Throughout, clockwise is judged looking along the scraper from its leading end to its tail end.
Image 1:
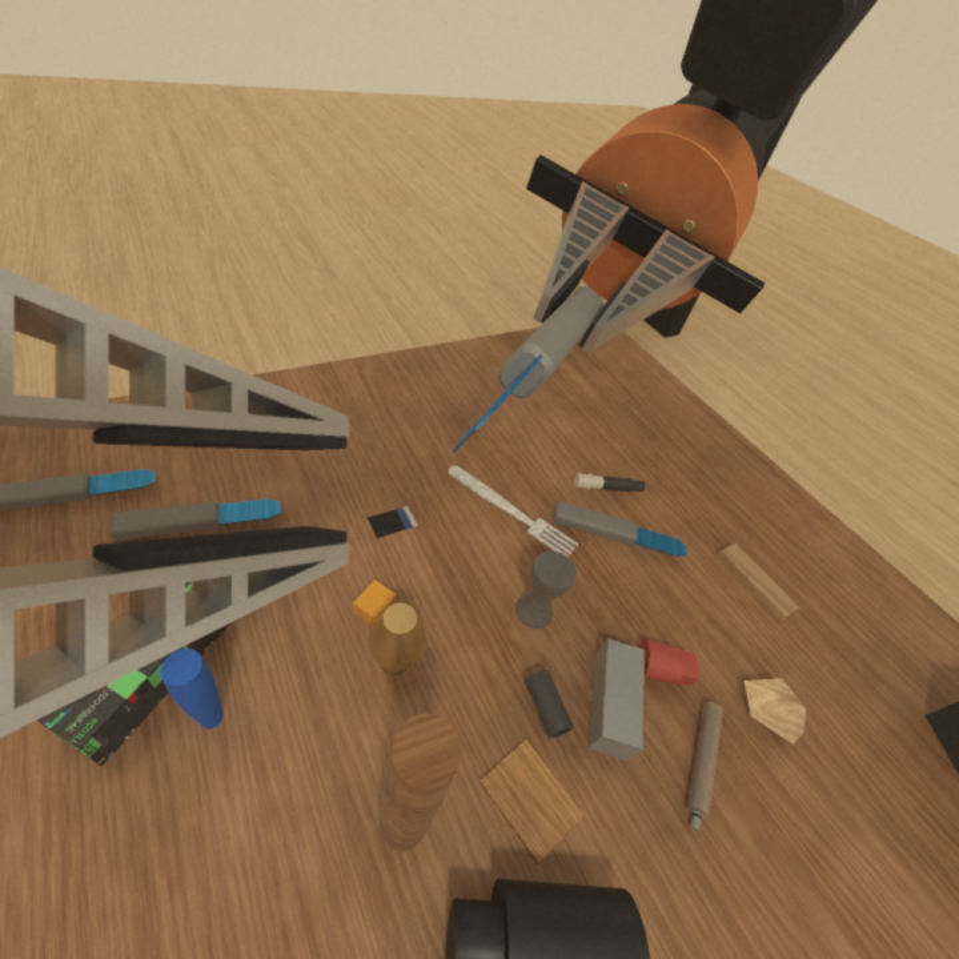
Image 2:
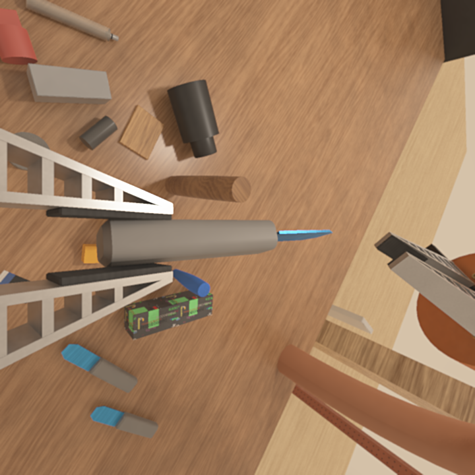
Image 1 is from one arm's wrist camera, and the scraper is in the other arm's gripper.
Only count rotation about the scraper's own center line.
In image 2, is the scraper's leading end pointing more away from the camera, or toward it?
Away
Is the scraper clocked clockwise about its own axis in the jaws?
Yes
